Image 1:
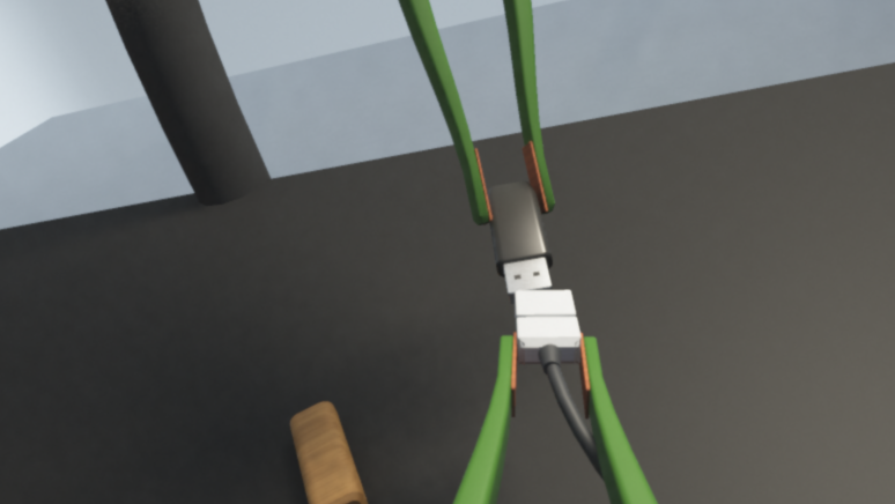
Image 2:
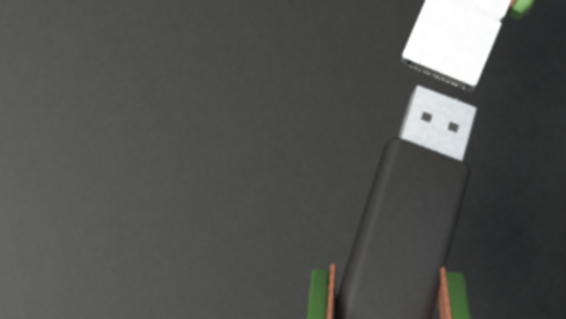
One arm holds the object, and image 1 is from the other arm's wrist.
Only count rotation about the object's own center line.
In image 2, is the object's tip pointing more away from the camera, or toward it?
away

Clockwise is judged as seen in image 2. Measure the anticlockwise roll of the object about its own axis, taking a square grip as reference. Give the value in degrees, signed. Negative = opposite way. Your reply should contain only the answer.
-13
